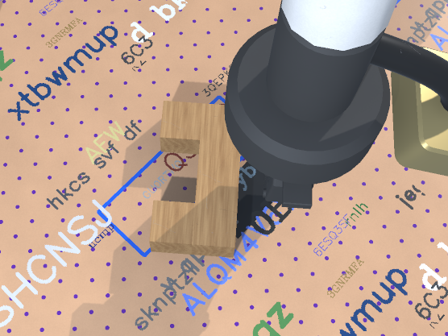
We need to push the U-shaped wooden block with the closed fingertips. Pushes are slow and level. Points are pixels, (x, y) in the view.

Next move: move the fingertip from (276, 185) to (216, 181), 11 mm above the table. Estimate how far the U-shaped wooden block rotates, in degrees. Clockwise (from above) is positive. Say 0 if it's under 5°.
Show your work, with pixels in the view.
In the view, it goes mostly left.
The center of mass is at (203, 178).
The push's line passes through the center of mass.
Pushing left, through the center of mass, slides it with almost no turn.
Answer: 0
